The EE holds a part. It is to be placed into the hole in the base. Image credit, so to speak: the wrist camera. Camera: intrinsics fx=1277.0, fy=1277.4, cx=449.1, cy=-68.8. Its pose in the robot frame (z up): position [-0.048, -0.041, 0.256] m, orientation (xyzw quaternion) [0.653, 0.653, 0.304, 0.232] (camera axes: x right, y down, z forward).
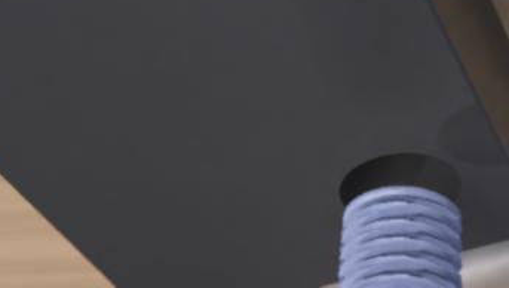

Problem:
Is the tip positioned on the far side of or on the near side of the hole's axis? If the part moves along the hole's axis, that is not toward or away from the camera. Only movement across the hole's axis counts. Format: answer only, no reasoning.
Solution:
Near side

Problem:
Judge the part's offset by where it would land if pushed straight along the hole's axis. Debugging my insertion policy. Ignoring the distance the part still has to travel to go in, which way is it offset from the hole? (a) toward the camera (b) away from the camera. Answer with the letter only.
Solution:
a

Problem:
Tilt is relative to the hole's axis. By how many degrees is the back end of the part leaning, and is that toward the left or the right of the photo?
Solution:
5°, toward the left.

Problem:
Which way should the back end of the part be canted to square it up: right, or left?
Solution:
It should be canted right.

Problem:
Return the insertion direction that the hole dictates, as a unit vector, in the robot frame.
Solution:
[0.00, 0.00, -1.00]

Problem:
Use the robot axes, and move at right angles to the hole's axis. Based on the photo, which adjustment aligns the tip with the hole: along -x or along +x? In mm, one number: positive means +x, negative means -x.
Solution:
10.0

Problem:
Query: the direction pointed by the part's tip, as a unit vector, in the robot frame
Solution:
[0.00, 0.09, -1.00]

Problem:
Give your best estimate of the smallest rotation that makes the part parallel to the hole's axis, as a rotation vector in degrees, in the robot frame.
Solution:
[-5, 0, 0]

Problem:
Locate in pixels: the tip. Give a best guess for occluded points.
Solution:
(402, 217)

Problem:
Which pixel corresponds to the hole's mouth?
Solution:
(400, 189)

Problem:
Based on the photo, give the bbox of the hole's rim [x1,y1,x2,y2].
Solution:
[339, 152, 461, 223]

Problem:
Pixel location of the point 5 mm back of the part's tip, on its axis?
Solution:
(401, 262)

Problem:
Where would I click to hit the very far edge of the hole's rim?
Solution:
(403, 222)

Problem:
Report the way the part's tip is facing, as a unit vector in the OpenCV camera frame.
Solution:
[0.00, -0.70, 0.71]

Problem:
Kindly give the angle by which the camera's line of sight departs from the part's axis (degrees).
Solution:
57

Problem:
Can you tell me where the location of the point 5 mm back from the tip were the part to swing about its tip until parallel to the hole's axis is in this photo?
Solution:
(406, 262)

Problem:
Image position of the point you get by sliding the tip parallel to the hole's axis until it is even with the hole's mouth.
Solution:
(395, 134)
